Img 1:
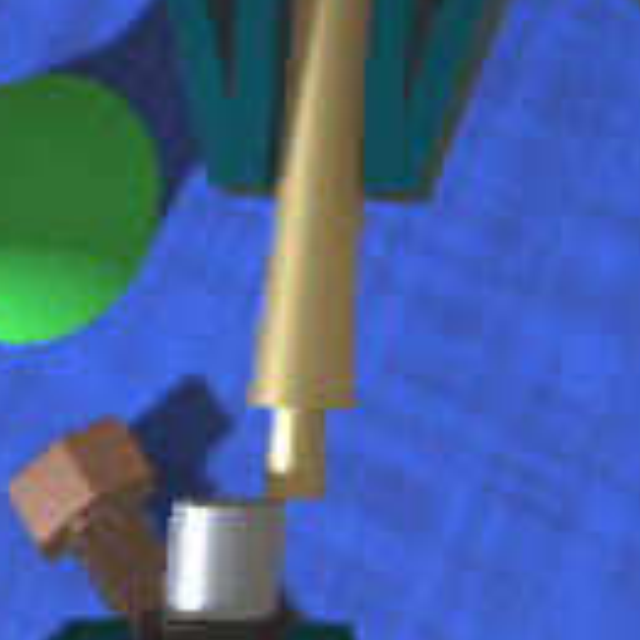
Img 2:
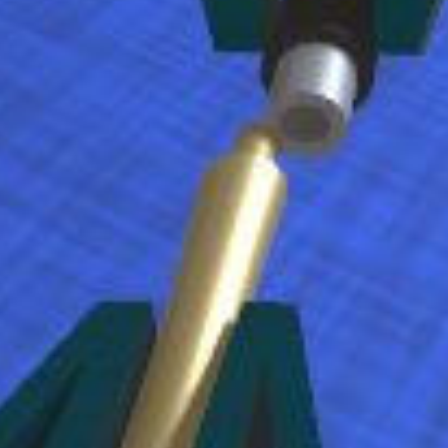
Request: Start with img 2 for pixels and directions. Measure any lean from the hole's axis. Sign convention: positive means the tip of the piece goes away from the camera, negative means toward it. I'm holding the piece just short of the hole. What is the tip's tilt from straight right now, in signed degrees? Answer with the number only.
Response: -2.0

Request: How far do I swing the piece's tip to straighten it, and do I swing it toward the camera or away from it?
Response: 2.0°, away from the camera

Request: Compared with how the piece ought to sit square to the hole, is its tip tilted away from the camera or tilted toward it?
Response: Toward it

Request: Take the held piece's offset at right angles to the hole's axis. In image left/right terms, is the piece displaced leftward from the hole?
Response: Yes

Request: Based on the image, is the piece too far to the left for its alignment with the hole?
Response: Yes

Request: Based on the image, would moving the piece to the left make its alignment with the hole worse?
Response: Yes

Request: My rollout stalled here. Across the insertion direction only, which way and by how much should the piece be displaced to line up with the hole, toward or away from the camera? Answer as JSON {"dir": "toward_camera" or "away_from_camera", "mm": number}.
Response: {"dir": "toward_camera", "mm": 2.1}

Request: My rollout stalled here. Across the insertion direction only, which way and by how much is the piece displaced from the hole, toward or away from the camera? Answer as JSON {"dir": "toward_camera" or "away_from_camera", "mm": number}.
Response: {"dir": "away_from_camera", "mm": 2.1}
